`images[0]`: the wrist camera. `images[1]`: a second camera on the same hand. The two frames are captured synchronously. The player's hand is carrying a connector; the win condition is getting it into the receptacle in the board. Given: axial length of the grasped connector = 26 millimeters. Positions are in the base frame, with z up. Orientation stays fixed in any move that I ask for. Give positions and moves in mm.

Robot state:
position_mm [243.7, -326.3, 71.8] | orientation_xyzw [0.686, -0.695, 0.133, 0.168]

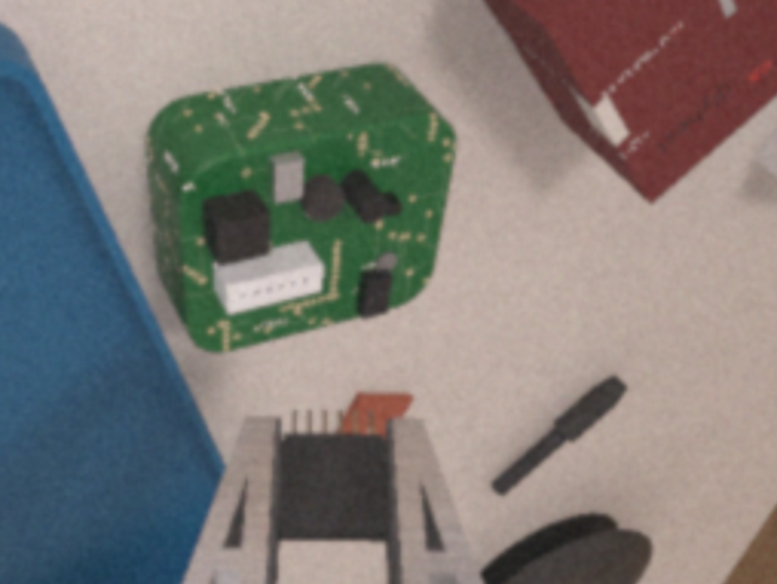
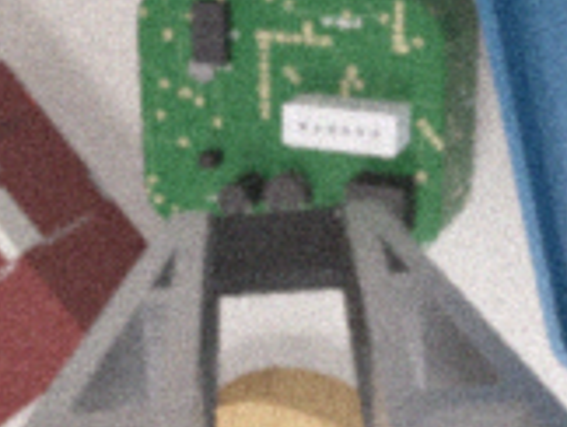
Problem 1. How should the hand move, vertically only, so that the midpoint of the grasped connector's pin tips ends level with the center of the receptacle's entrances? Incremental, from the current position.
[0.0, 0.0, -34.0]

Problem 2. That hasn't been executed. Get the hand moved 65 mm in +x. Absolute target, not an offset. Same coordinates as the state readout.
[308.7, -326.3, 71.8]
